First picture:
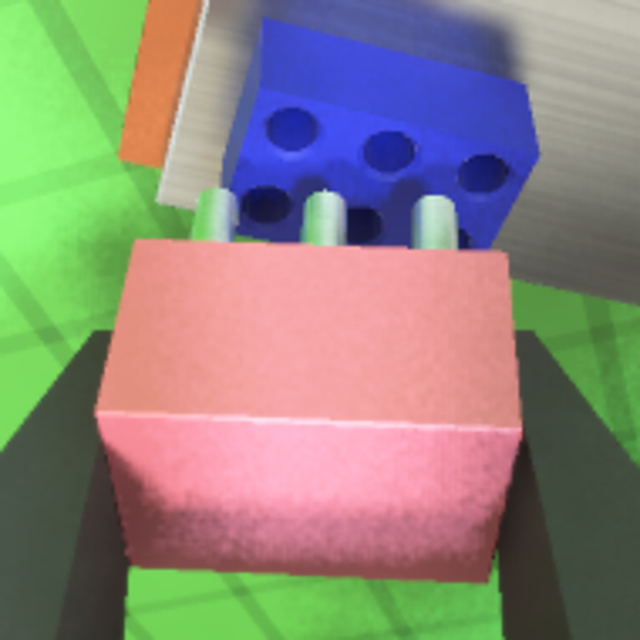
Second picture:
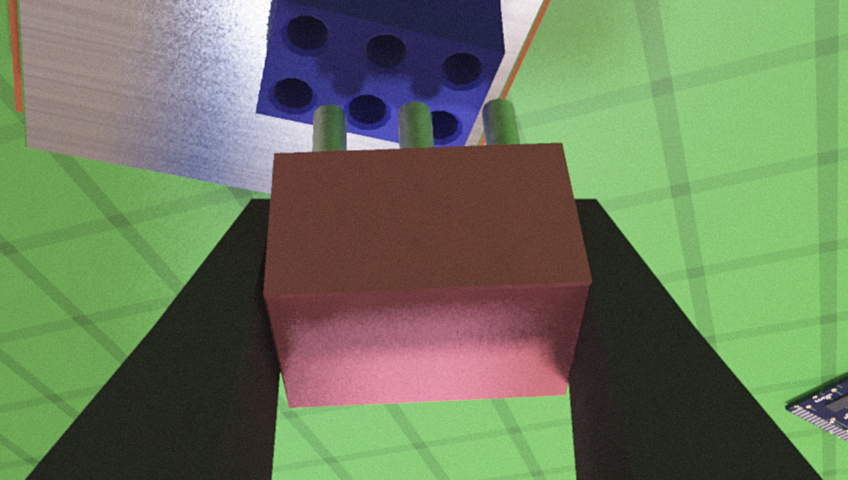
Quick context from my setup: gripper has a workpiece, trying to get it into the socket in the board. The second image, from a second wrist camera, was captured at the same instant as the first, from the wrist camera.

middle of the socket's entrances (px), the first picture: (373,194)
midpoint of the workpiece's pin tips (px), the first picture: (325,248)
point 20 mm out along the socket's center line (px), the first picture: (379,311)
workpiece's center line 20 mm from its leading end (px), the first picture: (316,377)
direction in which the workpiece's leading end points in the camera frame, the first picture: [0.05, -0.75, 0.66]
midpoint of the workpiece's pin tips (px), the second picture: (414,144)
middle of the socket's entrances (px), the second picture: (376,84)
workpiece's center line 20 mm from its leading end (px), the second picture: (421,248)
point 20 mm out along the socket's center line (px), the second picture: (371,176)
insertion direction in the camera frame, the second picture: [0.00, -0.76, 0.65]
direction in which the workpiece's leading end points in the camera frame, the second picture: [-0.05, -0.77, 0.64]
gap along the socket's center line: 11.6 mm
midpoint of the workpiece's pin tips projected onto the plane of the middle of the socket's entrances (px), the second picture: (415,92)
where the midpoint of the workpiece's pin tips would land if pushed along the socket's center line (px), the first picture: (324,183)
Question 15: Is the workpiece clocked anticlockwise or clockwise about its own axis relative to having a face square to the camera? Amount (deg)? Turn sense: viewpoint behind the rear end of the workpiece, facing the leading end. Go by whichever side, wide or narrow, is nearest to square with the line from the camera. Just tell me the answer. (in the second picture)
2° clockwise
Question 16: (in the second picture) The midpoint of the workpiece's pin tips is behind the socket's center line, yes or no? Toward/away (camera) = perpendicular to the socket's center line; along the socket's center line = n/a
yes
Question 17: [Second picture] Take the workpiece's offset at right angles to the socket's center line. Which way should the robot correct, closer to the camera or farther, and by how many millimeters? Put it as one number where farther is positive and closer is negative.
-1.4 mm
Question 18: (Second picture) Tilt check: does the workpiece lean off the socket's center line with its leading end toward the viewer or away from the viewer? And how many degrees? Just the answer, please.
1° toward
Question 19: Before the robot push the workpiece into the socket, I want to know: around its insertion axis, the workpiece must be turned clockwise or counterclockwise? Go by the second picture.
Clockwise
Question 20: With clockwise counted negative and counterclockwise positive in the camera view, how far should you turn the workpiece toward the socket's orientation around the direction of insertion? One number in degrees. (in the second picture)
-16°
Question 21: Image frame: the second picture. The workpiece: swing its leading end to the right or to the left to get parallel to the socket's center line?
right
